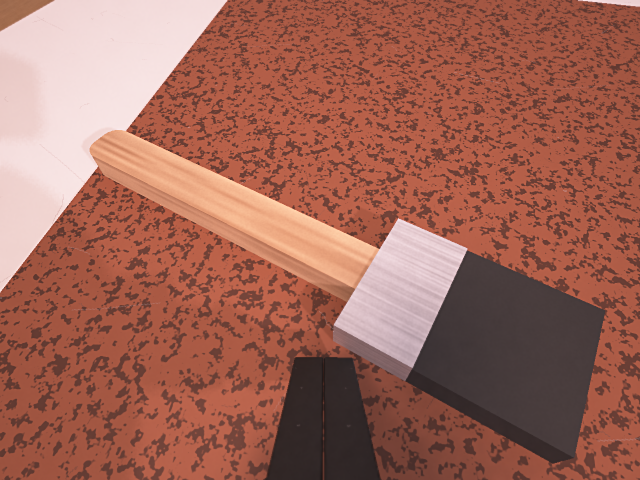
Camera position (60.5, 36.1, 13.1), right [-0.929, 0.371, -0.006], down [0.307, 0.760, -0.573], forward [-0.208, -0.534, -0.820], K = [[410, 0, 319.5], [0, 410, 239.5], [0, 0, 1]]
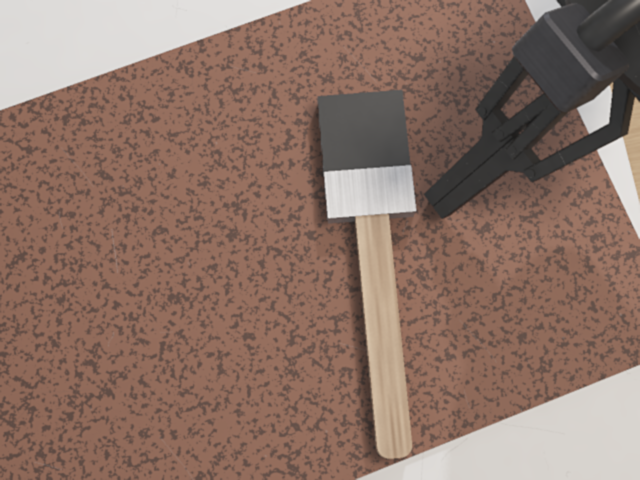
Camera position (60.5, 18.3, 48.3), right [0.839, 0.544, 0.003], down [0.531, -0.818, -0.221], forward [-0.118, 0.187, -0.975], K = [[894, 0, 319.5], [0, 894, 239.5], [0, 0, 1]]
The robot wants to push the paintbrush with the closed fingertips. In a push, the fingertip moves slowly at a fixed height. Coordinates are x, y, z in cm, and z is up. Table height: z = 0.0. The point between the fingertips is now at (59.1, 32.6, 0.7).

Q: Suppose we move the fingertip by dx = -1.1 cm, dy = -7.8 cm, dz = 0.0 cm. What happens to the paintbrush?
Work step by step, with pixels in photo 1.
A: The push goes from (323, 374) to (277, 184).
In photo 1, it goes mostly up.
The center of mass is at (350, 269).
The push's line passes left of the center of mass.
Pushing up, left of the center of mass, turns it clockwise.
Answer: It slides, and turns clockwise by about 15° (seen from above).
